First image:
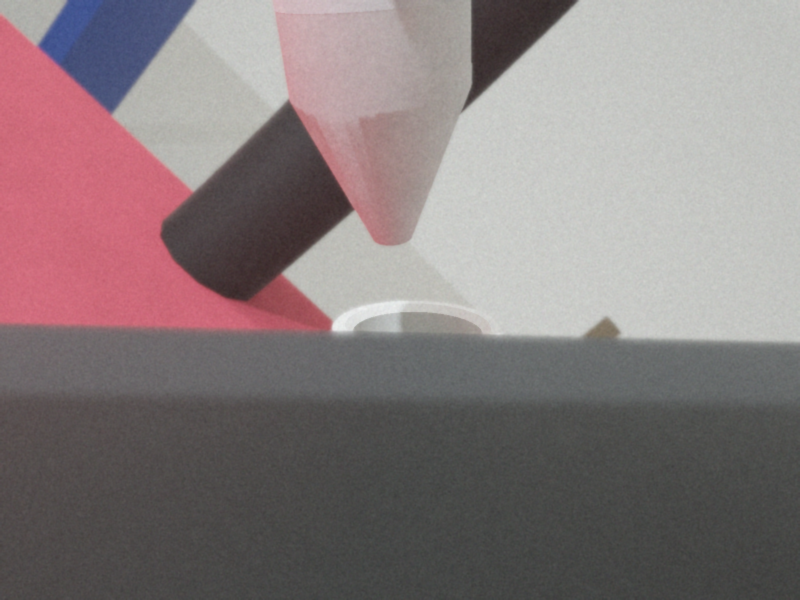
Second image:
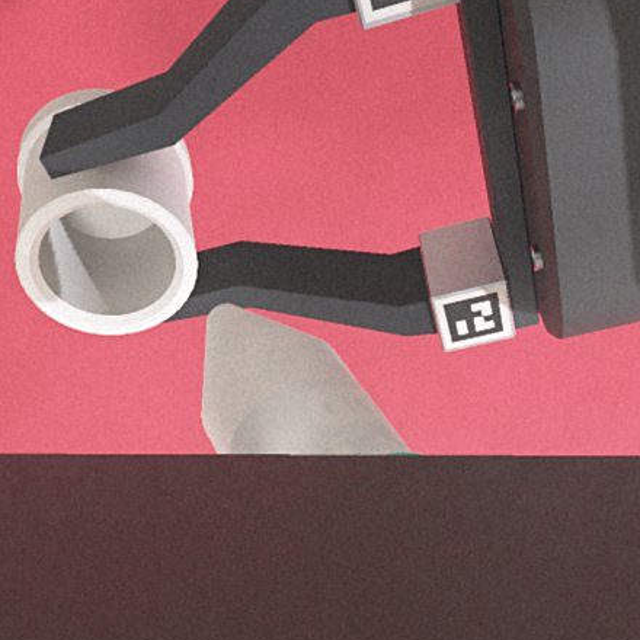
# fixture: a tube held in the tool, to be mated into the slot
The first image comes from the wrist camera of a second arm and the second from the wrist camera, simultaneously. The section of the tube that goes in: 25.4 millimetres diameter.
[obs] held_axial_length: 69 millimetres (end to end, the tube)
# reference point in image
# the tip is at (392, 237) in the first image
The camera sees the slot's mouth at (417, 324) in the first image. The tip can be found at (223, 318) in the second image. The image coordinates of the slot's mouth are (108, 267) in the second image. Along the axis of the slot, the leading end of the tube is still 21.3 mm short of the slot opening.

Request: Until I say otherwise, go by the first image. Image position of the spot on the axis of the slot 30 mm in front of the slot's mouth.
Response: (421, 172)
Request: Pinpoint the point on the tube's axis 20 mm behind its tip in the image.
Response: (381, 109)
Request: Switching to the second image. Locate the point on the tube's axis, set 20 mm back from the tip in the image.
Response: (266, 385)
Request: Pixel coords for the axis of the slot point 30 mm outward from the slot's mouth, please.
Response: (110, 369)
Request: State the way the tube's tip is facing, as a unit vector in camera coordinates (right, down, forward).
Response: [-0.46, -0.65, 0.61]
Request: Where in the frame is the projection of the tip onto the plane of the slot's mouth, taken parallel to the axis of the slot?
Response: (212, 251)
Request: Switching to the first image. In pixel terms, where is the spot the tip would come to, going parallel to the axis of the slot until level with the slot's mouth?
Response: (391, 361)
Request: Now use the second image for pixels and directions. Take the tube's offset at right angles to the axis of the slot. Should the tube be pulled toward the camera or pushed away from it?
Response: pushed
